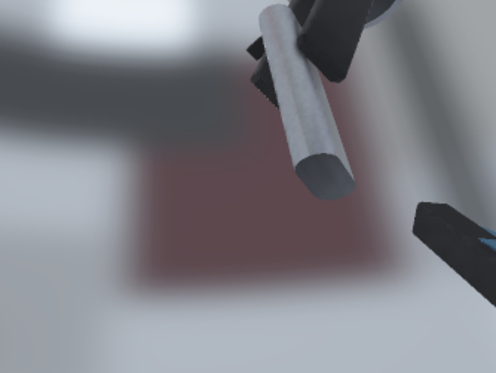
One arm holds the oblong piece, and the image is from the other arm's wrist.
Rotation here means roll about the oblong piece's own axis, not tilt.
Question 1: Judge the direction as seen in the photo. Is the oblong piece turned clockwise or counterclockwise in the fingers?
Clockwise
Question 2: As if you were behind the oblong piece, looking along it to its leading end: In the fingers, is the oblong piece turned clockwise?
No
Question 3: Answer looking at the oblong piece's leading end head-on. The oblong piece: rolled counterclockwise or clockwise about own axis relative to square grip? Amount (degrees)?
21 degrees clockwise
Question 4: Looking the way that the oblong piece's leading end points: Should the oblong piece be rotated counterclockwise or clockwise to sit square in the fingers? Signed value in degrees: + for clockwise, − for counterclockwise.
21
